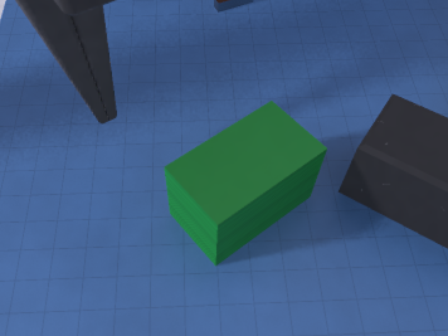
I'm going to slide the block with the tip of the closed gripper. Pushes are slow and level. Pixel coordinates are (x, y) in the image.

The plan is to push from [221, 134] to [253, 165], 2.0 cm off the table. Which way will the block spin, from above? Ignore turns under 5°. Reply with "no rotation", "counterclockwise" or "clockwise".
clockwise
